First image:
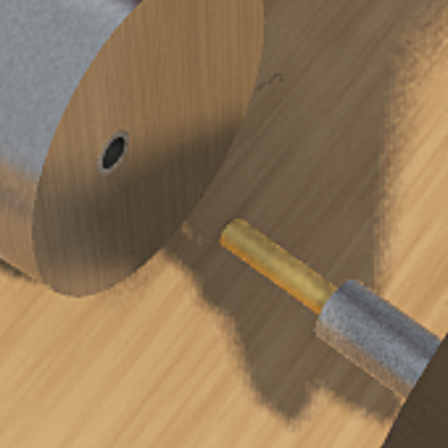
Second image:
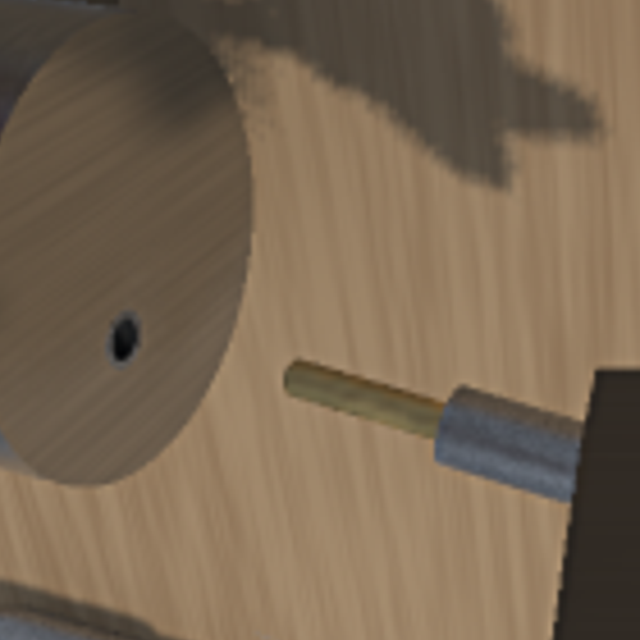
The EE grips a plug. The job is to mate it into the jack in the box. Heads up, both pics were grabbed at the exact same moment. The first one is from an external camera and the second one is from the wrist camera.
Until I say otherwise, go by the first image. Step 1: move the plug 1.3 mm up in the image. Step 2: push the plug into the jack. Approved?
No. Tilt the plug's rear end 5.5 degrees up in the image and 2.7 degrees away from the camera, pivoting on its tip. Then make that move, and slide it straight in.
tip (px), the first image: [227, 229]
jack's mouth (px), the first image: [113, 152]
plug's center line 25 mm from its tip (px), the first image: [382, 340]
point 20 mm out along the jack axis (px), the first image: [239, 223]
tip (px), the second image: [289, 375]
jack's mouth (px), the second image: [124, 339]
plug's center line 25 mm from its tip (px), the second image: [516, 444]
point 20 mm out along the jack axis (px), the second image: [293, 375]
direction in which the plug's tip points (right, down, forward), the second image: [-0.93, -0.28, 0.23]
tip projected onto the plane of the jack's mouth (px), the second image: [131, 342]
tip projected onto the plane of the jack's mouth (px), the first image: [109, 162]
